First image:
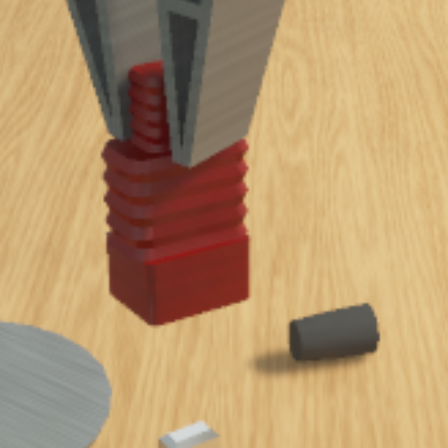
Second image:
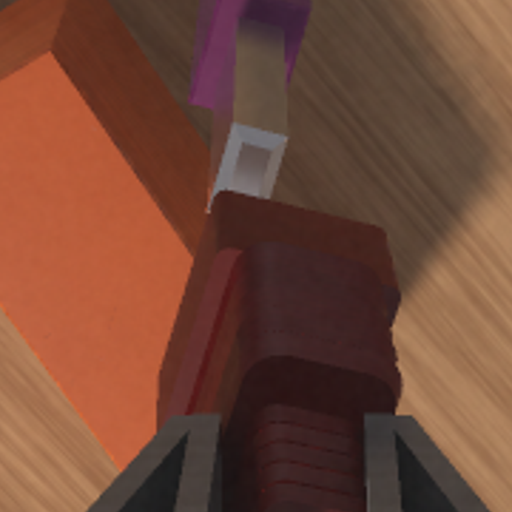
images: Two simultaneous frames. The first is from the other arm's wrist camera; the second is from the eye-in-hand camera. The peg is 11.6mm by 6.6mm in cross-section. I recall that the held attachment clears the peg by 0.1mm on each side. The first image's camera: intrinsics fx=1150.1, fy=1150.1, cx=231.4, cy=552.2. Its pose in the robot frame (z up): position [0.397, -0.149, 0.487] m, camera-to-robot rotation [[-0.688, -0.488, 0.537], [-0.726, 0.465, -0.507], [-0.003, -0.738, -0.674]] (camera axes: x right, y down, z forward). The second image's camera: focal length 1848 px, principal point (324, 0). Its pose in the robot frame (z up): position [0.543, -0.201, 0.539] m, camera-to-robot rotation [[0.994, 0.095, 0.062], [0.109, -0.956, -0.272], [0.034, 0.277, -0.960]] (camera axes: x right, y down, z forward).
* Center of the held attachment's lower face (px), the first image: (179, 296)
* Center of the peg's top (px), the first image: (189, 431)
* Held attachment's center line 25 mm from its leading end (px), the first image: (175, 172)
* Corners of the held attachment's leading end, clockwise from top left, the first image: (107, 293), (204, 267), (252, 299), (152, 329)
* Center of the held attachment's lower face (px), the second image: (271, 307)
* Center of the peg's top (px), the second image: (247, 179)
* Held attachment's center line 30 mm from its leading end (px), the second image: (287, 479)
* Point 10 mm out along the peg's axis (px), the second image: (246, 213)
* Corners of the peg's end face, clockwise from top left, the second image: (242, 142), (272, 150), (252, 216), (222, 209)
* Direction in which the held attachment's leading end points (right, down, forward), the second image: [-0.07, -0.33, 0.94]
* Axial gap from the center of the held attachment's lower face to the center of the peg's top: 31.2 mm
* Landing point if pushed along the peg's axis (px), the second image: (269, 189)
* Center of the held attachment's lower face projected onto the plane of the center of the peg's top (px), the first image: (184, 424)
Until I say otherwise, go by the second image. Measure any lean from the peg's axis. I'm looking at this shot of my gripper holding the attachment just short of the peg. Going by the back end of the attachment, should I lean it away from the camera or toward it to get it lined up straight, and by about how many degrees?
Toward the camera, 3°
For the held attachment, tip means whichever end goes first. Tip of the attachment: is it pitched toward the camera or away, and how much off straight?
Toward, 3°
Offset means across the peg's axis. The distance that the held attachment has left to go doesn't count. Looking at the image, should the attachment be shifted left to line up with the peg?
Yes
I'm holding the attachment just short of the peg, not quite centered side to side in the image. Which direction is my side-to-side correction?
Leftward.
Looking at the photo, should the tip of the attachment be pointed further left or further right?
It should be pointed further right.
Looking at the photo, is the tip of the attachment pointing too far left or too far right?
It's pointing too far left.
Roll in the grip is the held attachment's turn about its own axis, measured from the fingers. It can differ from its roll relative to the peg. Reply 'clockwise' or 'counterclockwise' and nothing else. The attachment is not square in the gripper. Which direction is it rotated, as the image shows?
clockwise
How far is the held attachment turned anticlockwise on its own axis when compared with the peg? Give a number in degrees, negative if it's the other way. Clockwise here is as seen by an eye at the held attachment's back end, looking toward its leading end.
0
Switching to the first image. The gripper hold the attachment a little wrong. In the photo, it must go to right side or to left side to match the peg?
Right side
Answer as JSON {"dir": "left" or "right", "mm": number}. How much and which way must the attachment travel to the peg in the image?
{"dir": "right", "mm": 1.0}
